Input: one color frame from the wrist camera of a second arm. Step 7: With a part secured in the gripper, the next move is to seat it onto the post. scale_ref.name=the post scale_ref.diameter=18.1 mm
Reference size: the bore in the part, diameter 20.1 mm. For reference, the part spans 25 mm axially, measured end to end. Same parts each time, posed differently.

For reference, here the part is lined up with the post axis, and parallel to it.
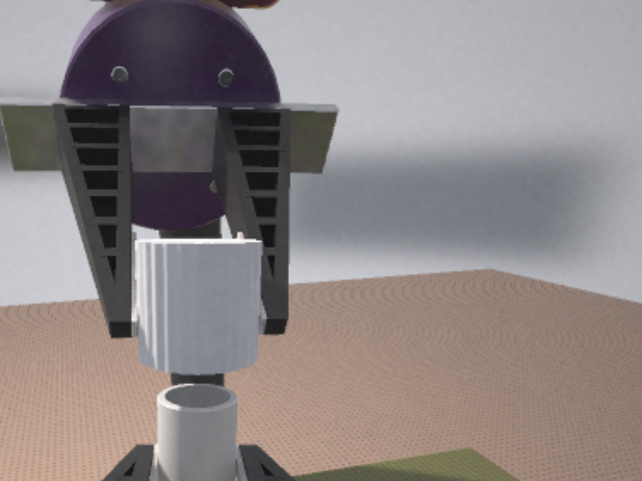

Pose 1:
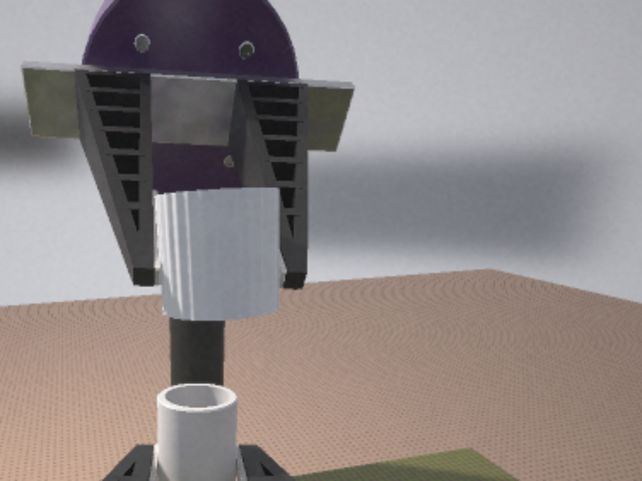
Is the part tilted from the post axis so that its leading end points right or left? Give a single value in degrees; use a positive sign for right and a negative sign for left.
+3
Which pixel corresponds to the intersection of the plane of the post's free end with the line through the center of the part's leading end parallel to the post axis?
[218, 387]

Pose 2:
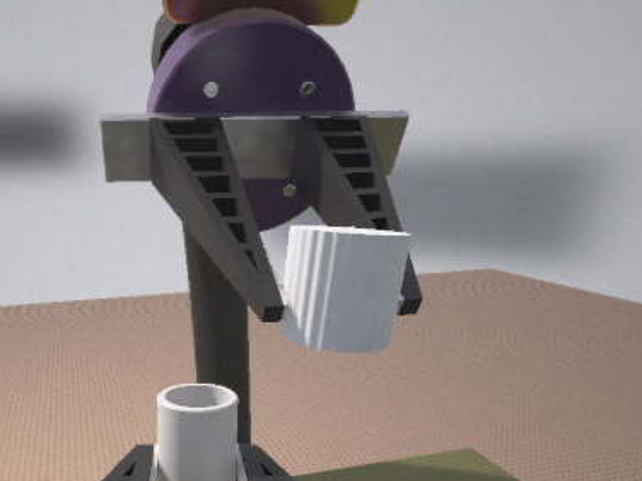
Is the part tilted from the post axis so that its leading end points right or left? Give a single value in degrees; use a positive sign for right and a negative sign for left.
-3
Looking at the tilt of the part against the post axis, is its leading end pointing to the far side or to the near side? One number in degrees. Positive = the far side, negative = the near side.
+2
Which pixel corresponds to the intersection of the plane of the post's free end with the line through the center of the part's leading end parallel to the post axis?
[328, 380]

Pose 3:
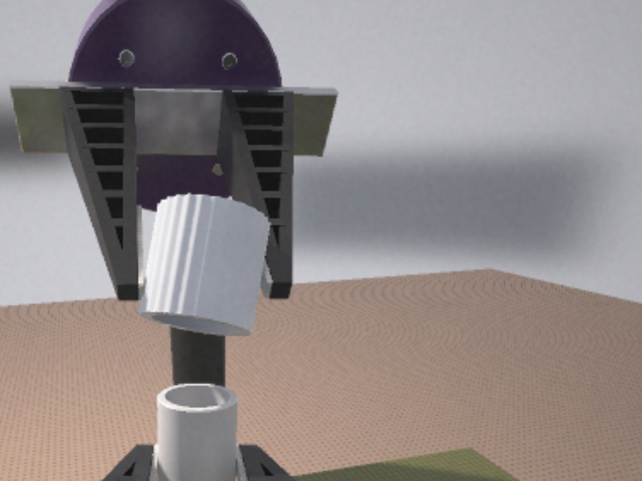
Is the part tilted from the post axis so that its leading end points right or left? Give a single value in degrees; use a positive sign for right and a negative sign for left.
-9
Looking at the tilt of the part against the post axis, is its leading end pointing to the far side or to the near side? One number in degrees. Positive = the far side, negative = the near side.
-19
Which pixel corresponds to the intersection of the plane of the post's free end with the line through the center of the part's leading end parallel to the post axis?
[194, 388]
